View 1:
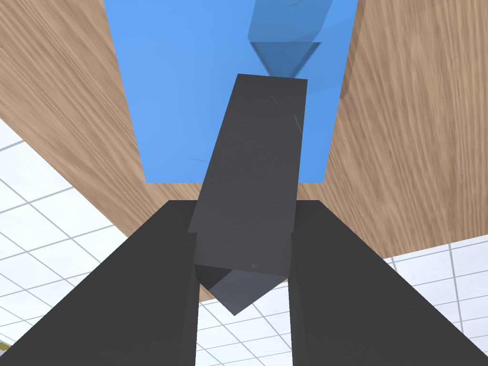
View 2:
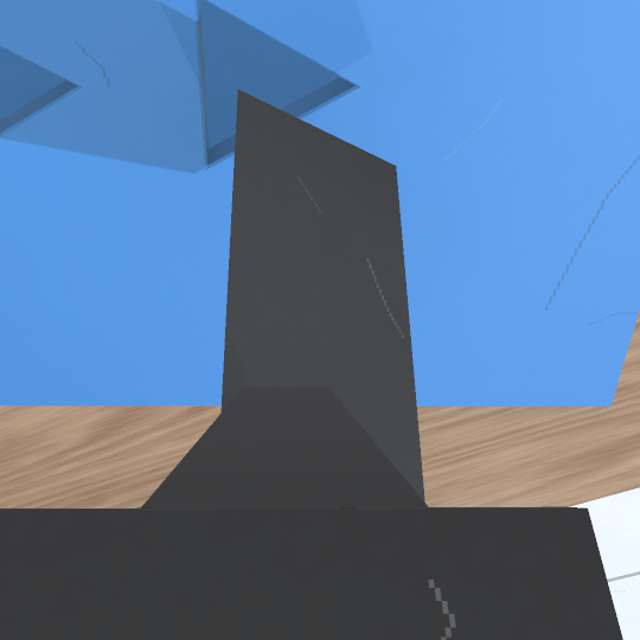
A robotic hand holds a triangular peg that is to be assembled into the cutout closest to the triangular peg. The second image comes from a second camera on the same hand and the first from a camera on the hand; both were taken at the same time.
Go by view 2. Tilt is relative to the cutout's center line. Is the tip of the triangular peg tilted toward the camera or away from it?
toward

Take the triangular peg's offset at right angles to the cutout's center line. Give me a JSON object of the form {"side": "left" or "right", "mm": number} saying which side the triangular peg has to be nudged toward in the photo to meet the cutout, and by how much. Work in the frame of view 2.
{"side": "left", "mm": 5.6}

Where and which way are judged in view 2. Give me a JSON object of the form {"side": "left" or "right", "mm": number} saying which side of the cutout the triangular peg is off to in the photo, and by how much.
{"side": "right", "mm": 5.6}

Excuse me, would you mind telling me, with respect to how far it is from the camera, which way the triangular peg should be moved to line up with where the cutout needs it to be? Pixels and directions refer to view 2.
Nearer the camera

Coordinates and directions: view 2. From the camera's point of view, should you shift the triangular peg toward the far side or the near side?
The near side

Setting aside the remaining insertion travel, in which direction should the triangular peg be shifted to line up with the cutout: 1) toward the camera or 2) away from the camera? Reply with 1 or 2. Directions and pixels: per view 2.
1
